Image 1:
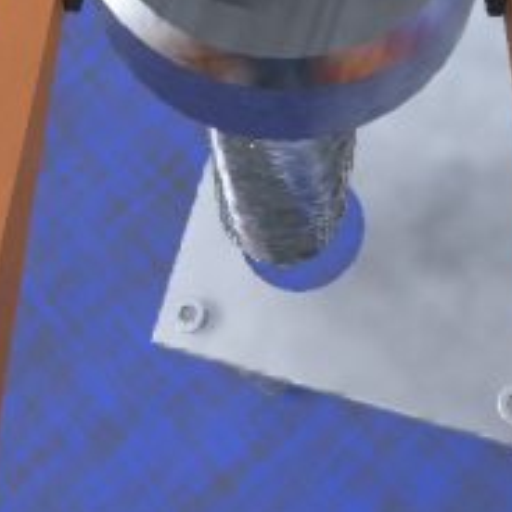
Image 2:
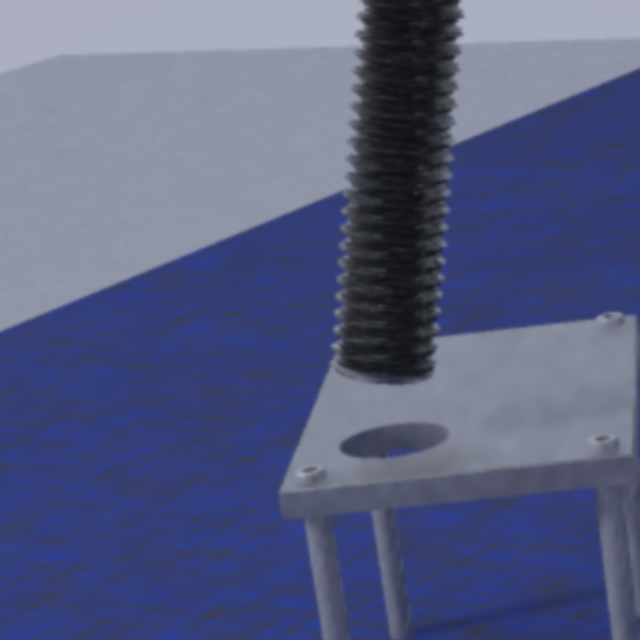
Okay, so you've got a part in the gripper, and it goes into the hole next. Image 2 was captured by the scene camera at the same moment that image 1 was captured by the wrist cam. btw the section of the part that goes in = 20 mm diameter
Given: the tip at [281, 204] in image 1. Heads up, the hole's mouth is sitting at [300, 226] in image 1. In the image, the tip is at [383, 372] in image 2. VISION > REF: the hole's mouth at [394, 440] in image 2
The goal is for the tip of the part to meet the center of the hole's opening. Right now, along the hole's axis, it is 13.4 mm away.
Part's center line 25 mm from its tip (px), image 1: [282, 156]
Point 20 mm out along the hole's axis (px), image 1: [274, 192]
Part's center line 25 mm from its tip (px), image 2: [393, 239]
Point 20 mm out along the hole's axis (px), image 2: [379, 337]
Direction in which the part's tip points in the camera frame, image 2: [-0.07, 0.95, 0.31]
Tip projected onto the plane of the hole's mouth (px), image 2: [393, 440]
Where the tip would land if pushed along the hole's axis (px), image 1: [299, 226]
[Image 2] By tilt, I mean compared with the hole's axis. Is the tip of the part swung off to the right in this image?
No.
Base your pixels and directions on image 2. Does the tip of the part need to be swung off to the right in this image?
Yes.
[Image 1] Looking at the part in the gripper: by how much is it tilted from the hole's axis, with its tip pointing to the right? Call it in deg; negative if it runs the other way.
-12
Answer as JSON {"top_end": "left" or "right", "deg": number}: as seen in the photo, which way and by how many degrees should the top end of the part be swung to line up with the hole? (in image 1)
{"top_end": "left", "deg": 12}
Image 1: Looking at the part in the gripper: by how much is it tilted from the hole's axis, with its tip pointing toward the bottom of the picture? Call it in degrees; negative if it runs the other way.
-1
